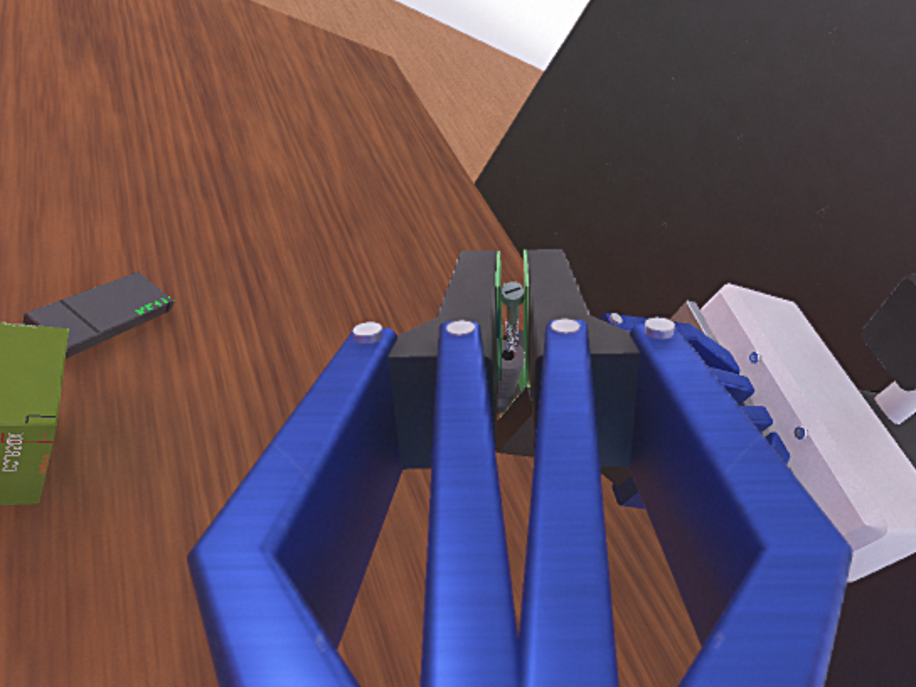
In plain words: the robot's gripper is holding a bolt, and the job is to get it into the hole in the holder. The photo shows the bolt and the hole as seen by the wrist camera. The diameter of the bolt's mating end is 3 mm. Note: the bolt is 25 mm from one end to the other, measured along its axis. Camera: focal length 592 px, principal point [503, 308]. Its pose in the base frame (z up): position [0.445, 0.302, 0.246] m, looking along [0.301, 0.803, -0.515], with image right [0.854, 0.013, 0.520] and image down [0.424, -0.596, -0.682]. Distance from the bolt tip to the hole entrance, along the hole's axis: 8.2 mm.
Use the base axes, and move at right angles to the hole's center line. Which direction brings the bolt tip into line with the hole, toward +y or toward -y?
+y
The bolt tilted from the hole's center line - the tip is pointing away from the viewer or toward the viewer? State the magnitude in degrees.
5° away
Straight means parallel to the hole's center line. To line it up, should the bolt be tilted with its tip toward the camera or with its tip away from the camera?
Tilt it 5° with its tip toward the camera.
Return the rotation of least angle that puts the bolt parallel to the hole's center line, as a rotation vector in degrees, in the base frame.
[-4, 8, 1]
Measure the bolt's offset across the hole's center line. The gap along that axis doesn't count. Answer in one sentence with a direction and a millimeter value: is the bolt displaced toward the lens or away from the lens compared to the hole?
It is displaced 3.3 mm toward the lens.
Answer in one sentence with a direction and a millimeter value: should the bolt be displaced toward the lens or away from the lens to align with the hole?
It should be displaced 3.3 mm away from the lens.
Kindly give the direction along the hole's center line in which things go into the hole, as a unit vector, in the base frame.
[0.38, 0.25, -0.89]
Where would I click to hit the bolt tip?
[511, 347]
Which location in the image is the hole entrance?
[507, 354]
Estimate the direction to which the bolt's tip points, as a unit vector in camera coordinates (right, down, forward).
[0.01, 0.59, 0.81]
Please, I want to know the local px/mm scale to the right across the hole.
3.6
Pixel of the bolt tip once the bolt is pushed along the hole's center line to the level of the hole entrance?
[507, 364]
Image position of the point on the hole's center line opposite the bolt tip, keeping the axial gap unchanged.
[512, 337]
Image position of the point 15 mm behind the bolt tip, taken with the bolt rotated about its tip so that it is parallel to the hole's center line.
[521, 312]
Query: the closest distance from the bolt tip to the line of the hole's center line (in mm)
3.3
